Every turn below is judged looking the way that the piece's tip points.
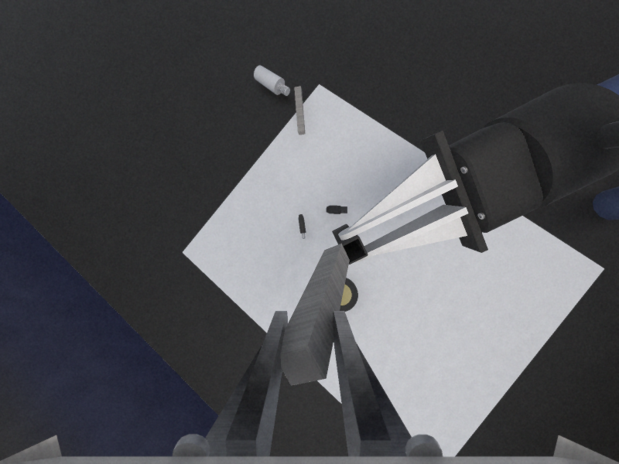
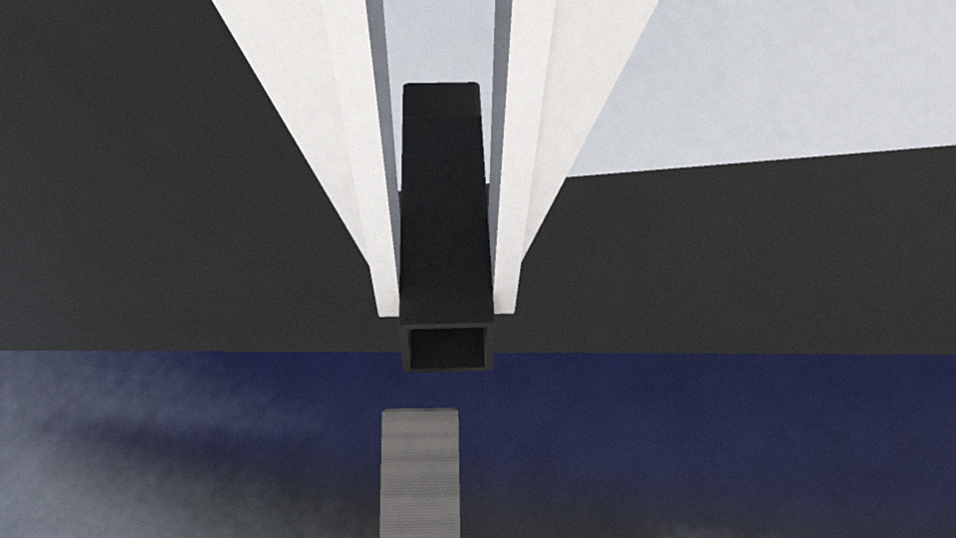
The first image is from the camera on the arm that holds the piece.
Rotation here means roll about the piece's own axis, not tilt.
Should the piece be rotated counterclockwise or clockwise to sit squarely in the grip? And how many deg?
27° clockwise
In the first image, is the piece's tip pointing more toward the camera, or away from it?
away
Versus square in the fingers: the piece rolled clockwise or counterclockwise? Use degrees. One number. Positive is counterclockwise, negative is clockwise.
27
